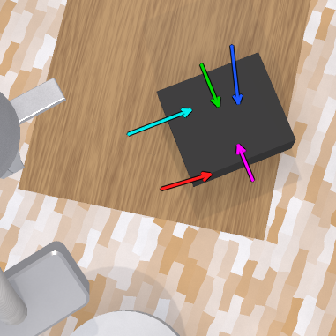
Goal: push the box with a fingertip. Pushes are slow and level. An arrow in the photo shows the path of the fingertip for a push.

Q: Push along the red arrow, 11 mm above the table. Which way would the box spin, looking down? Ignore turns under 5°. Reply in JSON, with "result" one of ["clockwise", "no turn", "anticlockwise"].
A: {"result": "anticlockwise"}

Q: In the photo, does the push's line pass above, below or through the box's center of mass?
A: Below it

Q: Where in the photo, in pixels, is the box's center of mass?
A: (225, 120)

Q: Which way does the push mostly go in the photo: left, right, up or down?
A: right
